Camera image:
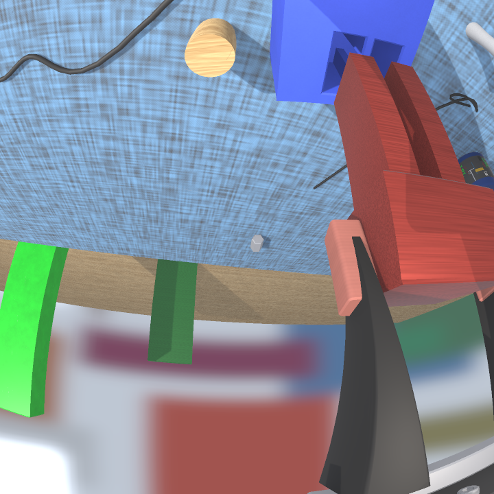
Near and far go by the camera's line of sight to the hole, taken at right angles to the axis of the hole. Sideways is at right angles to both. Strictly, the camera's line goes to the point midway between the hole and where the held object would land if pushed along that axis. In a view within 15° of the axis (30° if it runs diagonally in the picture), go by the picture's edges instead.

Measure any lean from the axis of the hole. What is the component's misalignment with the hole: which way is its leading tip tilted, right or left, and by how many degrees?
Right, 6 degrees
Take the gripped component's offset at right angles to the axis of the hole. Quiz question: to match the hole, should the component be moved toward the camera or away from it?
Toward it
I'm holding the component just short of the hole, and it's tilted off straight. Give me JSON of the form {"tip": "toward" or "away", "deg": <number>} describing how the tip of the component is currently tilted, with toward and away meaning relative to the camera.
{"tip": "toward", "deg": 4}
